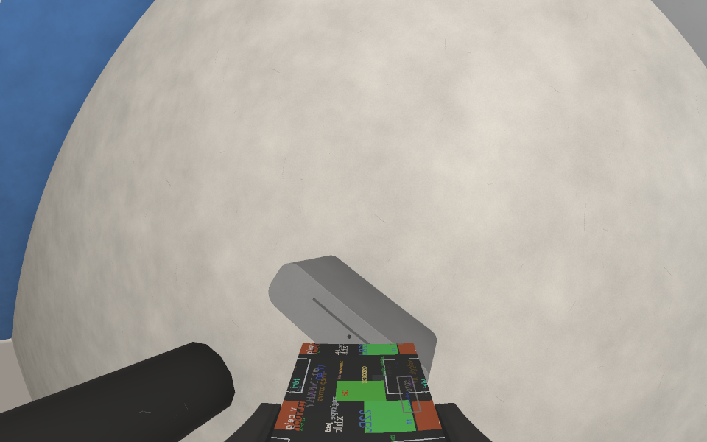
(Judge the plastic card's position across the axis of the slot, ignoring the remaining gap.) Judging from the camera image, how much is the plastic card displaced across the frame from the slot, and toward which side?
5.3 mm toward the right
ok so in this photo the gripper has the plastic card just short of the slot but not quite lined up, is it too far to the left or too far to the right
too far to the right
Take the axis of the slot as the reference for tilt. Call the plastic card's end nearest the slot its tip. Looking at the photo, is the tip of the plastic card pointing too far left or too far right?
It's pointing too far left.
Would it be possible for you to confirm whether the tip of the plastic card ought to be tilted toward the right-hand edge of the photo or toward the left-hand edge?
It ought to be tilted toward the right-hand edge.
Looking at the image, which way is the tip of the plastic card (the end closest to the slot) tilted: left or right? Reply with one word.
left
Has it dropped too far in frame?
Yes
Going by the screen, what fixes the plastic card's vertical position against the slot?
Bring it higher
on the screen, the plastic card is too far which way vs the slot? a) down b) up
a
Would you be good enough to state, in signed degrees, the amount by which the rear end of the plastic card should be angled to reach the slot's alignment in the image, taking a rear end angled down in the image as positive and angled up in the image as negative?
-8°
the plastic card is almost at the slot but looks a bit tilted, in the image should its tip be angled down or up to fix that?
its tip should be angled down.
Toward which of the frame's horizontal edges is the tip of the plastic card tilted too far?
Toward the top edge
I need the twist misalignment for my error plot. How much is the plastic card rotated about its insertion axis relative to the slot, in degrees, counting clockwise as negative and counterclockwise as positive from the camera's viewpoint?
35°
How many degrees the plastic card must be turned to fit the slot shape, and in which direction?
35° clockwise
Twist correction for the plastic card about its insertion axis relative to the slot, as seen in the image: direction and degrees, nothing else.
clockwise 35°
